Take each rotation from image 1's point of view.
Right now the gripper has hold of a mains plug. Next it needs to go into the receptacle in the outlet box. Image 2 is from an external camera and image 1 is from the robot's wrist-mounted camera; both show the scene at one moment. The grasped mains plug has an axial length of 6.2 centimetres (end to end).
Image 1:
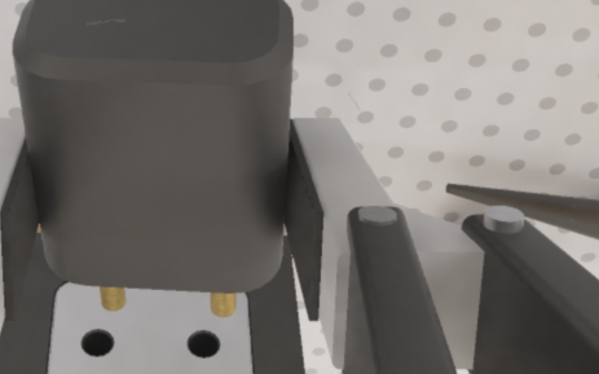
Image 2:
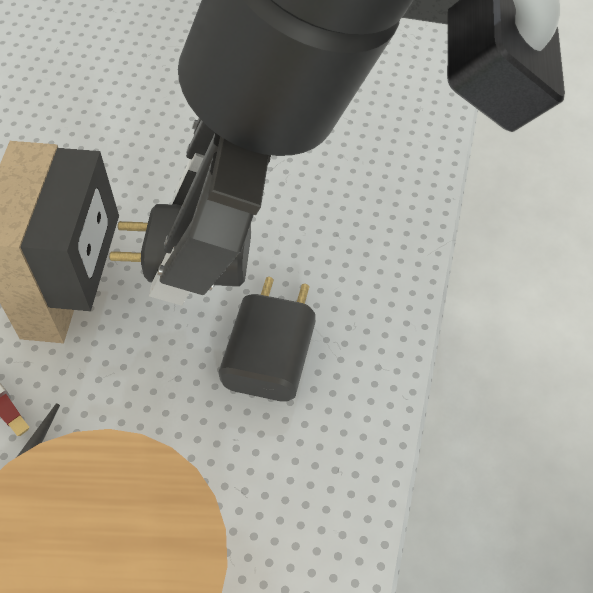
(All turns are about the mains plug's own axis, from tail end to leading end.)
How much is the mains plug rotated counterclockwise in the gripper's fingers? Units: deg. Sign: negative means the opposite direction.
-5

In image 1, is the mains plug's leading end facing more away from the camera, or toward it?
Away

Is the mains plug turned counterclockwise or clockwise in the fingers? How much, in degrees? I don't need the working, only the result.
Clockwise, 5°
